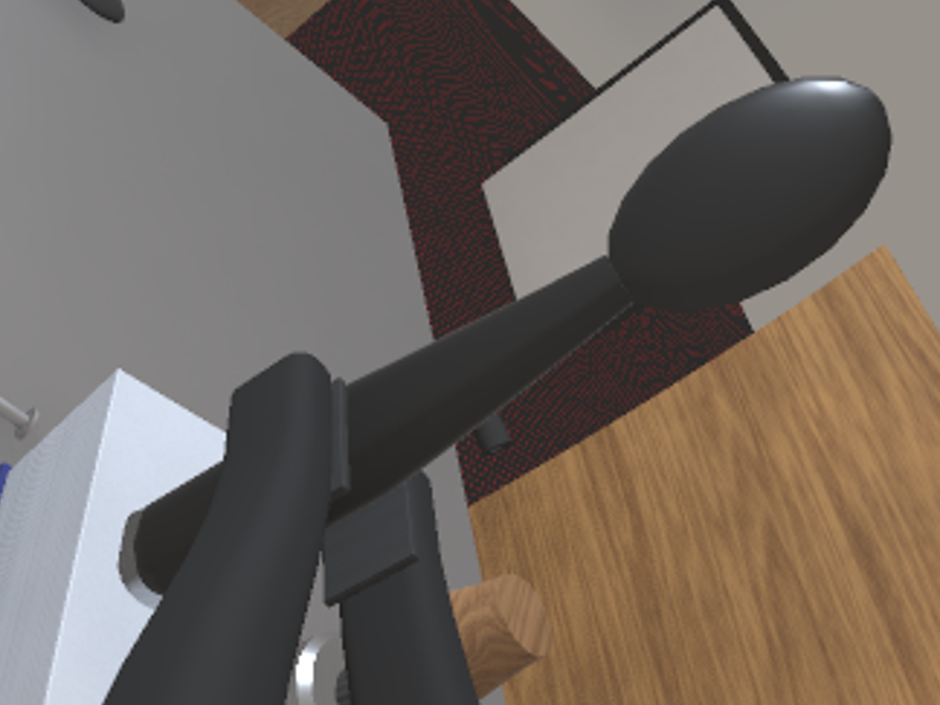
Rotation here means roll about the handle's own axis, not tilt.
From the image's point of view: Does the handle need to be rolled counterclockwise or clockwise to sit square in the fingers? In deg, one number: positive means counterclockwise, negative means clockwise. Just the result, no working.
-24

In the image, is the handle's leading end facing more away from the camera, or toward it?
Away

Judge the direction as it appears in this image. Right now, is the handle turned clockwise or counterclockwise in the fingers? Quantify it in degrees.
Counterclockwise, 24°

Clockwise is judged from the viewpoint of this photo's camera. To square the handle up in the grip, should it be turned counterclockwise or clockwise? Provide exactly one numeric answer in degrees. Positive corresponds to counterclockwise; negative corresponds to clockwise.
-24

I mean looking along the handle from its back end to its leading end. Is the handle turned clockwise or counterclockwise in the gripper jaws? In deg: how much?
Counterclockwise, 24°
